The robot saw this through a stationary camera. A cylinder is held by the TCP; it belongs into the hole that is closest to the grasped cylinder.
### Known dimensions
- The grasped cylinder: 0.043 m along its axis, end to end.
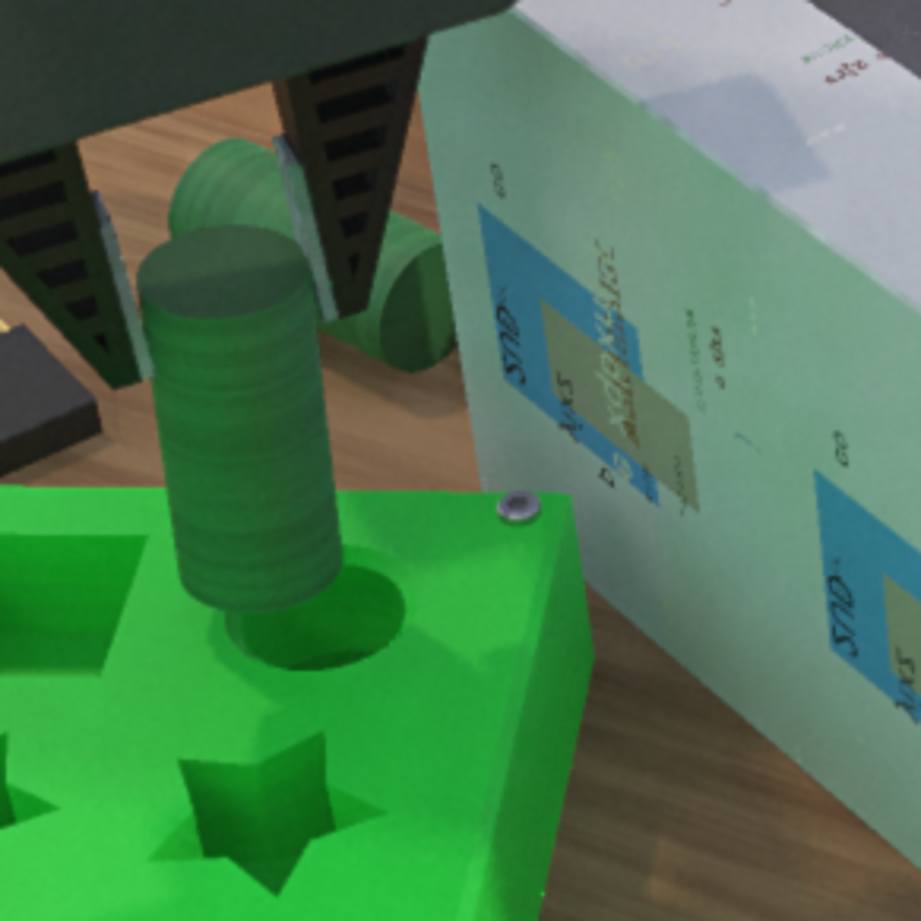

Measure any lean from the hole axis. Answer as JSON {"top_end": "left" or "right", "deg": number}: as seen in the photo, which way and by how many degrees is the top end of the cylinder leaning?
{"top_end": "right", "deg": 3}
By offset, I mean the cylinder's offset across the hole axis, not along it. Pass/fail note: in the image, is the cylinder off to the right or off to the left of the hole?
Off to the left
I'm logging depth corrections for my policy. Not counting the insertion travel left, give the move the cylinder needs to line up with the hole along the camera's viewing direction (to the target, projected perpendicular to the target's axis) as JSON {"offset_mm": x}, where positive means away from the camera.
{"offset_mm": -2}
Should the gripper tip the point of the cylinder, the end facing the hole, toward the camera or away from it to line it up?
Away from it
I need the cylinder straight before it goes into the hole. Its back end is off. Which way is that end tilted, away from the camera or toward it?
Away from the camera.
